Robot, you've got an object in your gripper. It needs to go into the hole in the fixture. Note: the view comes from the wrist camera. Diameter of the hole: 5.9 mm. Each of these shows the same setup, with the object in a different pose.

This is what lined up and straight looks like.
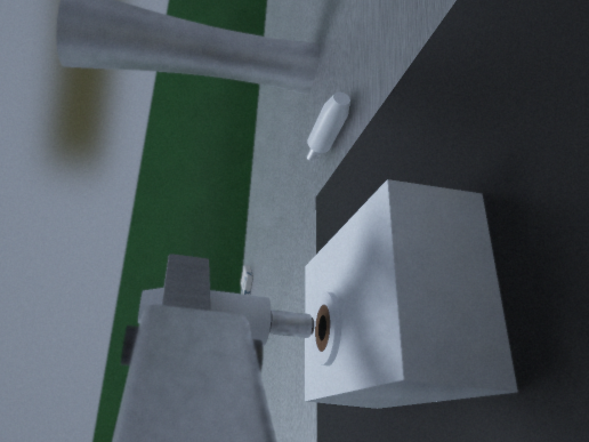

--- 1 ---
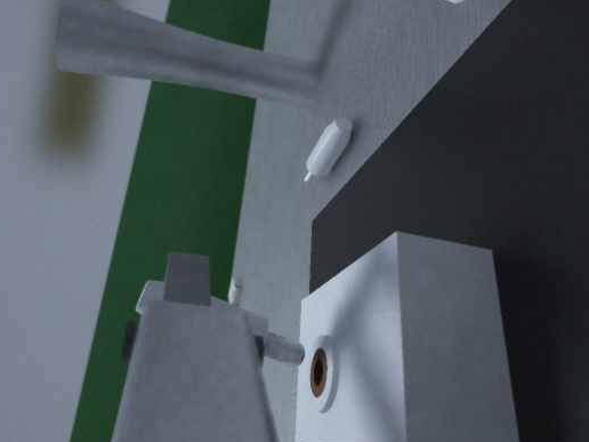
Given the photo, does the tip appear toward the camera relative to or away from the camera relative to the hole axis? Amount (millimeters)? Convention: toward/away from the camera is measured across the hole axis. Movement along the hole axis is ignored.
away, 3.0 mm
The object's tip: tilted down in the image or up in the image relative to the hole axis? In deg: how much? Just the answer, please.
down, 11°
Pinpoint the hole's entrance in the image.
(318, 372)
